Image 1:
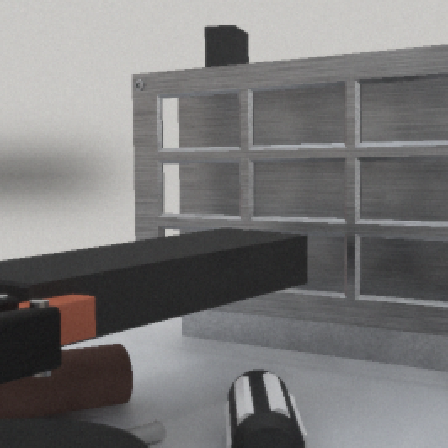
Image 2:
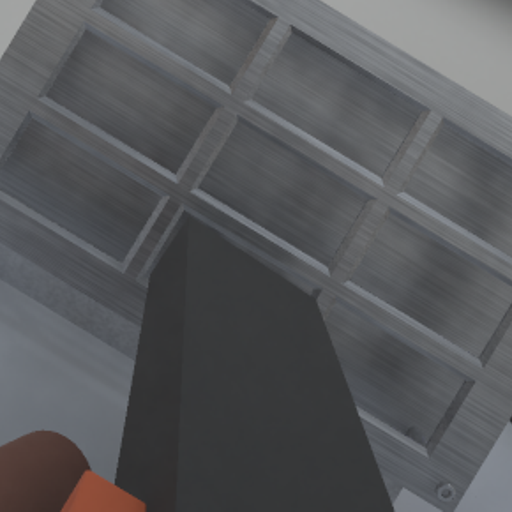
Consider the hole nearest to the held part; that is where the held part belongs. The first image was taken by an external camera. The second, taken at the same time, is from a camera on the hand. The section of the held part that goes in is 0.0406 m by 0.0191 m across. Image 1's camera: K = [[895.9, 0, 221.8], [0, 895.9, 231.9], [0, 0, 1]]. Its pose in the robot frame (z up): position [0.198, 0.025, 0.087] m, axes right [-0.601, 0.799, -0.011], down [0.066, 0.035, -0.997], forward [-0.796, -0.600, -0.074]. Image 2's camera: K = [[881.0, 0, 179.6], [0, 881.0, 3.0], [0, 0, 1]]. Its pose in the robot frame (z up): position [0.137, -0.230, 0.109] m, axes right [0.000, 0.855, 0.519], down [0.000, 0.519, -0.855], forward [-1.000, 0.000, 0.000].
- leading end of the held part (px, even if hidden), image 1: (265, 254)
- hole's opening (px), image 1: (296, 262)
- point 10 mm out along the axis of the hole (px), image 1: (282, 264)
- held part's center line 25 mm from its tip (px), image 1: (228, 261)
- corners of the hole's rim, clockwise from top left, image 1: (252, 233), (342, 237), (342, 293), (252, 285)
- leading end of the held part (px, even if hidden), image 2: (232, 285)
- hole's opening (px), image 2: (229, 284)
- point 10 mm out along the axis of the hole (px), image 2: (231, 295)
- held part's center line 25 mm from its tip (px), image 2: (236, 320)
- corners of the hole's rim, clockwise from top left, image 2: (184, 210), (315, 290), (274, 357), (143, 278)
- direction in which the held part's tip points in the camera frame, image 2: [0.02, -0.02, 1.00]
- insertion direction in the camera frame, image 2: [0.00, 0.00, 1.00]
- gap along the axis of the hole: 1.81 cm
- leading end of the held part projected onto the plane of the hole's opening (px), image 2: (228, 265)
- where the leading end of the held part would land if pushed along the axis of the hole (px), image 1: (290, 250)
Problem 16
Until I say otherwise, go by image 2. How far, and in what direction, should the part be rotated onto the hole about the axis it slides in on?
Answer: 2 degrees counterclockwise
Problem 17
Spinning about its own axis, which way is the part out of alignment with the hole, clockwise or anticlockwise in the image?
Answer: It's out clockwise.
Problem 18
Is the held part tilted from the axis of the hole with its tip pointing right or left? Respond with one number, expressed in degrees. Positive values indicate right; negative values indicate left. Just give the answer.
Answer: 1
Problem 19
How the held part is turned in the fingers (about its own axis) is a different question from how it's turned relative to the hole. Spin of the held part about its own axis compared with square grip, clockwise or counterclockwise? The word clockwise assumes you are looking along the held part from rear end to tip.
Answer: clockwise
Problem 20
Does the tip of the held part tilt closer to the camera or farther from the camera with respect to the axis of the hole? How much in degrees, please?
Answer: 1 deg closer
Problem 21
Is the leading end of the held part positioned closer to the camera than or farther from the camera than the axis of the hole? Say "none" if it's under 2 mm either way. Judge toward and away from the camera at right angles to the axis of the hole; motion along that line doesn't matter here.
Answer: closer
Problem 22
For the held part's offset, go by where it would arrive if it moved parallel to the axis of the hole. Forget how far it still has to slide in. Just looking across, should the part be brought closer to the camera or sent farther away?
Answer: farther away
